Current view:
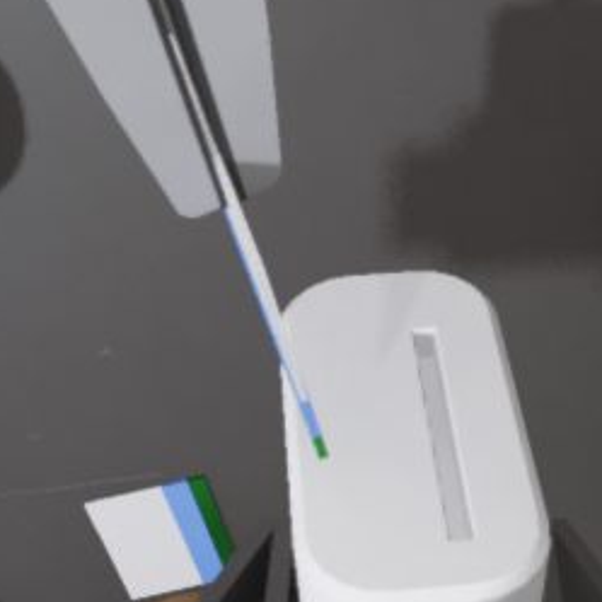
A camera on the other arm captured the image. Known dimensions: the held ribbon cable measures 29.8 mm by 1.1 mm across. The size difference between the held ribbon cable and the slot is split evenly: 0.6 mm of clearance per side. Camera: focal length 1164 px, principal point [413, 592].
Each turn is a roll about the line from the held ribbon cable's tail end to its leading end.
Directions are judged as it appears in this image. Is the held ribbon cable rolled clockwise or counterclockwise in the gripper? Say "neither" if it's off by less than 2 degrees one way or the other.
Clockwise

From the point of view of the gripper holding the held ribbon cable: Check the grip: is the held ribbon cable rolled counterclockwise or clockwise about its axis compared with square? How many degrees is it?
Clockwise, 4 degrees

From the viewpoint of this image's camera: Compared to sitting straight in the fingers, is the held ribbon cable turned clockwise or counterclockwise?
Clockwise
